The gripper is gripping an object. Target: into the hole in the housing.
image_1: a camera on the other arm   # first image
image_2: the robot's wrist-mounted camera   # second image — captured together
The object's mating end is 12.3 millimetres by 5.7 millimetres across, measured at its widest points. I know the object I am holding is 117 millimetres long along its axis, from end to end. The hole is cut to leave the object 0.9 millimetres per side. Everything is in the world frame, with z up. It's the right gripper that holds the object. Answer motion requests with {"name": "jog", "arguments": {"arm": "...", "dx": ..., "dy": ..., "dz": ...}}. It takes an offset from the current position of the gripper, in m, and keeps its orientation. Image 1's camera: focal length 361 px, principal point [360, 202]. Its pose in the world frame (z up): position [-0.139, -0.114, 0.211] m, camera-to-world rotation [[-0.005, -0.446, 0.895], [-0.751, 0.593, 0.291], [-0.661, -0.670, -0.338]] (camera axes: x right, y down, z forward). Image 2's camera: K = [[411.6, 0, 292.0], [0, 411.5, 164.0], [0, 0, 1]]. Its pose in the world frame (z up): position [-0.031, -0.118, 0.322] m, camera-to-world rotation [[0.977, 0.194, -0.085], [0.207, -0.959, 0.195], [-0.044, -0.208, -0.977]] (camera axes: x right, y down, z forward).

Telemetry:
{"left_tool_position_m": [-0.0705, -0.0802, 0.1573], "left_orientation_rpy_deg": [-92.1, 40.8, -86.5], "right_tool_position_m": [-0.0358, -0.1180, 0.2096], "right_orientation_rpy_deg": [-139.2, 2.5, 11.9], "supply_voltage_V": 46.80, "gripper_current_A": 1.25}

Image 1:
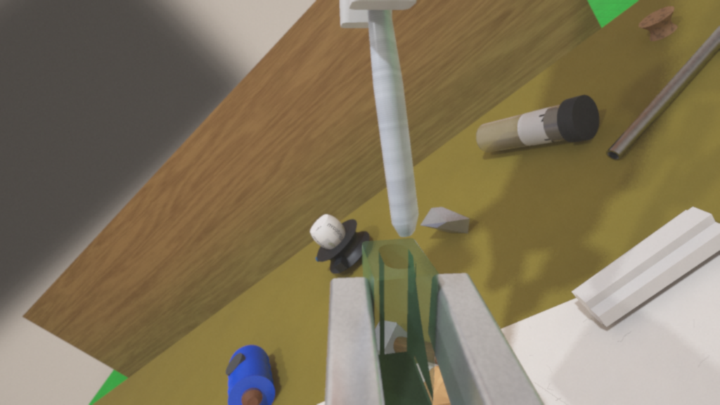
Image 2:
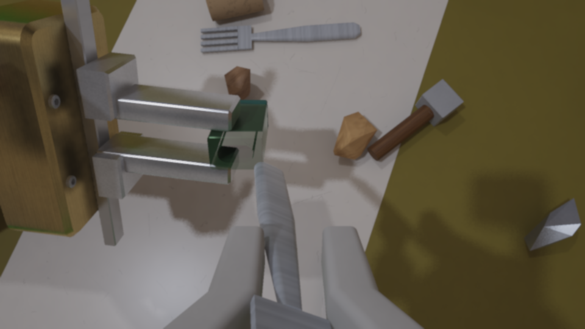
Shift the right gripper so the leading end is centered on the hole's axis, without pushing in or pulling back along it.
{"name": "jog", "arguments": {"arm": "right", "dx": -0.0132, "dy": 0.0018, "dz": 0.0045}}
